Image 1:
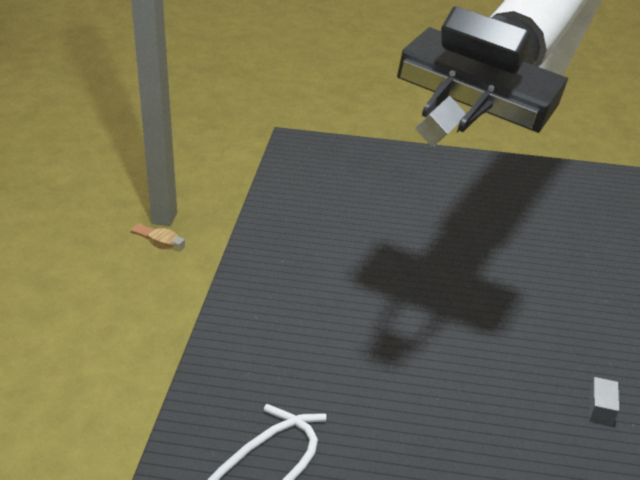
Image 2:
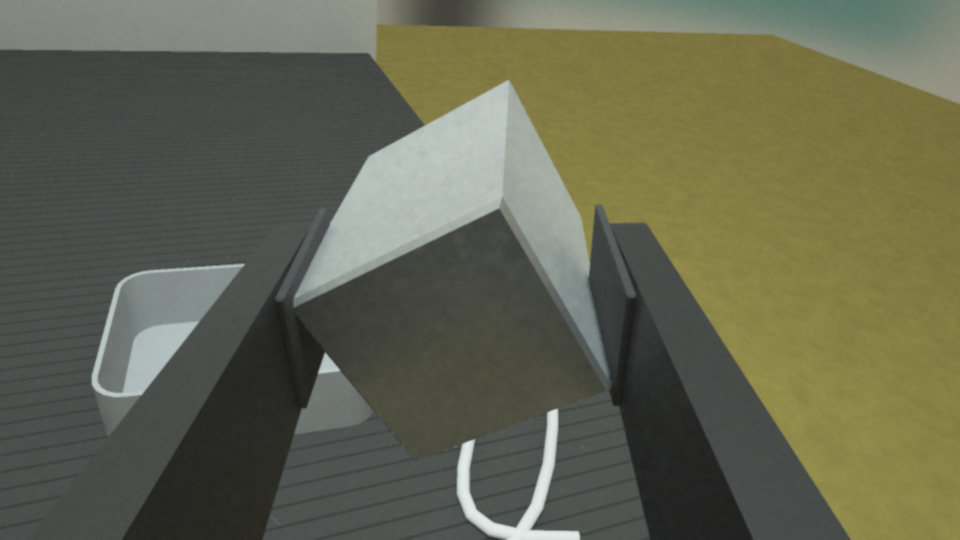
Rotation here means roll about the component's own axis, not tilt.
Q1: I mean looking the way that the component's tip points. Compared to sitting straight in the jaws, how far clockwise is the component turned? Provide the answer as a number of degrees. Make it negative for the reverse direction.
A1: -29
